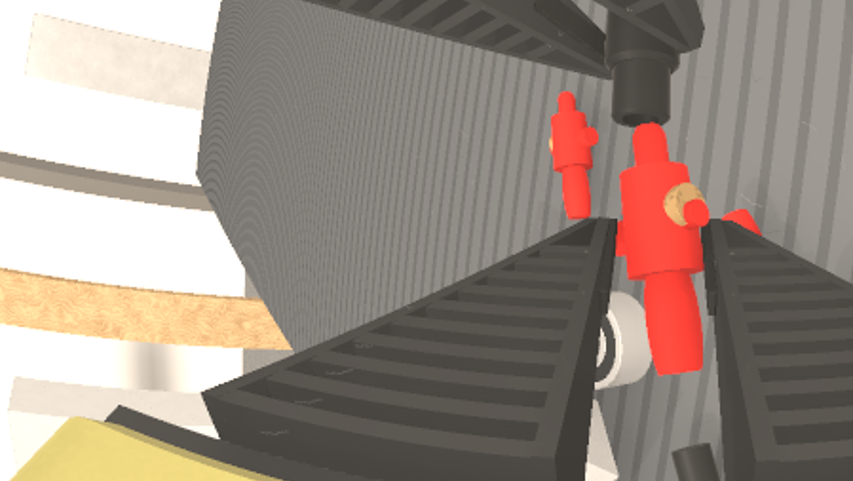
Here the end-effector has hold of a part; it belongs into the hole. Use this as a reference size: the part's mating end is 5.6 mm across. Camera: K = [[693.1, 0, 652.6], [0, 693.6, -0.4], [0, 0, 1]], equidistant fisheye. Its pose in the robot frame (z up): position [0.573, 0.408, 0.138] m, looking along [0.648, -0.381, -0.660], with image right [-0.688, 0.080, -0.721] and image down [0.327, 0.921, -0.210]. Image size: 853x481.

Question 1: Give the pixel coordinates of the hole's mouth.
[640, 120]

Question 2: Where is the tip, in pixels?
[647, 127]

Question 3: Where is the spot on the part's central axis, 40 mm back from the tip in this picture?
[679, 369]

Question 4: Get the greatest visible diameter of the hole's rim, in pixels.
39 px

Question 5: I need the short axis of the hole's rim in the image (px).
12 px

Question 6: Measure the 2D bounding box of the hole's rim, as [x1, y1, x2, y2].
[621, 113, 660, 125]

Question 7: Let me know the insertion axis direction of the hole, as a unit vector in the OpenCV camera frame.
[0.02, -0.88, 0.47]

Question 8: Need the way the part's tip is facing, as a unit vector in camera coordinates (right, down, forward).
[-0.12, -0.87, 0.48]

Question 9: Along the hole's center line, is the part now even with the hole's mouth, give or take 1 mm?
yes

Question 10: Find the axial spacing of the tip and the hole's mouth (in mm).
0.4 mm

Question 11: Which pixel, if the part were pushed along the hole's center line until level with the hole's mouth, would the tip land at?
[647, 124]

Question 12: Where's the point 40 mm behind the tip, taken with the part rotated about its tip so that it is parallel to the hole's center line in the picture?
[642, 371]

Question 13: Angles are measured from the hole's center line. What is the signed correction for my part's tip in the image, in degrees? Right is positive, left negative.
8°

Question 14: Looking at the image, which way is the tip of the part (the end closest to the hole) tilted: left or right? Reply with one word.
left

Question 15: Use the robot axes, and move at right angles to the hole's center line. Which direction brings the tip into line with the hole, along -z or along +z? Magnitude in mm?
+z, 2.5 mm

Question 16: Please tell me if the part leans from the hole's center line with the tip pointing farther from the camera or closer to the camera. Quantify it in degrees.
farther, 2°

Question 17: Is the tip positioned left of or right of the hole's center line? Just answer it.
right

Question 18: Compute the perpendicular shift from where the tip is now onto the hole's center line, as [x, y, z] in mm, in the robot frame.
[-1.0, -0.3, 2.5]

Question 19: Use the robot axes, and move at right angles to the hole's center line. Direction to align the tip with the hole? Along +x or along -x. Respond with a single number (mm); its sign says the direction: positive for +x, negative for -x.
-1.0

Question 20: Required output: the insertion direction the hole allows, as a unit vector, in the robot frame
[0.00, -0.99, -0.13]

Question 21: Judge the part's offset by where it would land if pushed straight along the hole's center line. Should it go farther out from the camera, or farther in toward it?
Farther in toward the camera, 2.4 mm.

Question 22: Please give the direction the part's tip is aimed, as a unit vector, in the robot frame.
[0.11, -0.99, -0.05]
